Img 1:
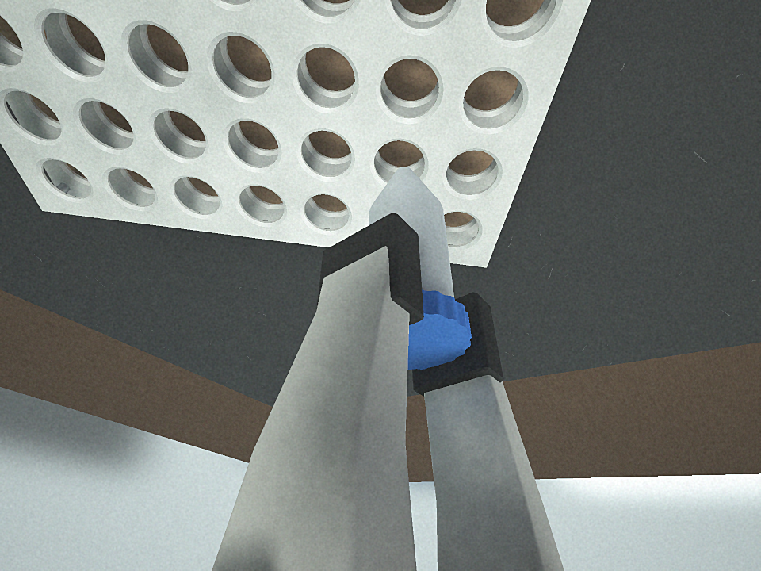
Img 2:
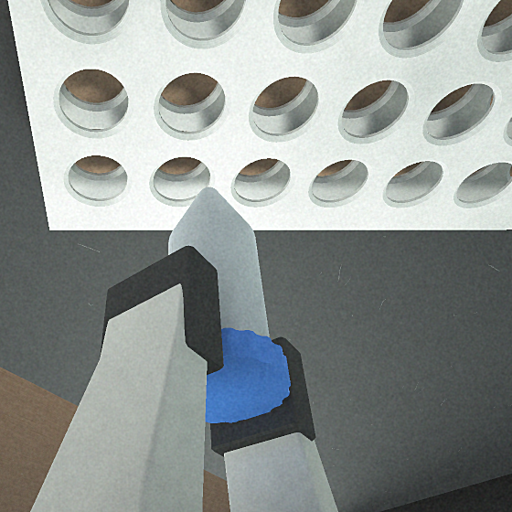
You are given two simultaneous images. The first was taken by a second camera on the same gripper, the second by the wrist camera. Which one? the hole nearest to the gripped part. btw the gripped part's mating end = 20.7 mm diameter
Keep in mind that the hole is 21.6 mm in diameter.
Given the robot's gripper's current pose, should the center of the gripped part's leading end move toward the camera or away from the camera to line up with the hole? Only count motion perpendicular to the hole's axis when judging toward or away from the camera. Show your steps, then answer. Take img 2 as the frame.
Img 2: tip at (208, 195), hole at (192, 107)
Img 1: tip at (404, 173), hole at (409, 91)
Let g be the gap along the axis, d the offset away from img 2's camera, and s the offset to the right in img 2
s ≈ 0.4 mm
In img 2 it looks 21.3 mm out along the axis: 0.58 g + 0.82 d = 21.3
In img 1 it looks 22.6 mm out along the axis: 0.38 g - 0.9 d + 0.21 s = 22.6
Solving: g = 45.1 mm, d = -6.0 mm
Answer: Away

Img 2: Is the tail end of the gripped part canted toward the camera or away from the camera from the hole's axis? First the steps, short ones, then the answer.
Tip at (208, 195)
50 mm back along its center line: (218, 354)
If it were straight, that would be at (237, 366)
The difference has a component of 12.8 px toward the camera
At about 2.18 px/mm, that's 12.8 / 2.18 = 5.9 mm
Its tail end leans asin(5.9 / 50) = 7° that way, so its tip points away from the camera
Answer: Toward

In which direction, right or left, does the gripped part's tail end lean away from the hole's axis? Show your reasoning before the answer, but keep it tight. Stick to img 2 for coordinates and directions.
Tip at (208, 195)
50 mm back along its center line: (218, 354)
If it were straight, that would be at (237, 366)
The difference has a component of 16.2 px left
At about 4.92 px/mm, that's 16.2 / 4.92 = 3.3 mm
Its tail end leans asin(3.3 / 50) = 4° that way, so its tip points right
Answer: Left

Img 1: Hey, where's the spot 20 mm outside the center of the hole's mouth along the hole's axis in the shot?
(406, 116)

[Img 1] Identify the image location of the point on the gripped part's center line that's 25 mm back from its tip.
(406, 233)

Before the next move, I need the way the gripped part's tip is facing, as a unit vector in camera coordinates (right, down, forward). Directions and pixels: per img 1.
[0.00, -0.80, 0.60]

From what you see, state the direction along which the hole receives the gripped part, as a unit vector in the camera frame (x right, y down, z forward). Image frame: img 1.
[0.09, -0.73, 0.68]

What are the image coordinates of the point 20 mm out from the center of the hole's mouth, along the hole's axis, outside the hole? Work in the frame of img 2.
(199, 149)

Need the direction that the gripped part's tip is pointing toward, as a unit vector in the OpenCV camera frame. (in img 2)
[0.00, -0.80, 0.60]

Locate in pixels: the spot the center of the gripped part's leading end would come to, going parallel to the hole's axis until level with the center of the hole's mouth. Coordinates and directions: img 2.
(191, 90)

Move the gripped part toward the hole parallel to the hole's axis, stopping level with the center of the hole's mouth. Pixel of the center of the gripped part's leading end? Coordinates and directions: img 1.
(410, 107)

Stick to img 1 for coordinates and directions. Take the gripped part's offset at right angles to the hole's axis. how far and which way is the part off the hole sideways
0.9 mm right

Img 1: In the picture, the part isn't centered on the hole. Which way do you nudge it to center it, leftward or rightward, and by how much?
Leftward, 0.9 mm
